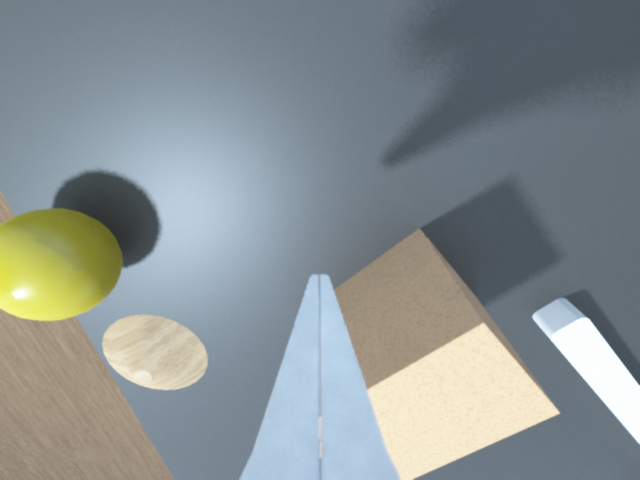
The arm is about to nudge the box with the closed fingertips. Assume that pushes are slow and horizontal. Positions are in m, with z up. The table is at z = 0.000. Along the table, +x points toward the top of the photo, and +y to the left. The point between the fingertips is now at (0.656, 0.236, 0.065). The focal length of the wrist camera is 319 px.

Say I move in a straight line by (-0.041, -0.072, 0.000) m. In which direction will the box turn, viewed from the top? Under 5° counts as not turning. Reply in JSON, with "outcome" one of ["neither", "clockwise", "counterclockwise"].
{"outcome": "clockwise"}
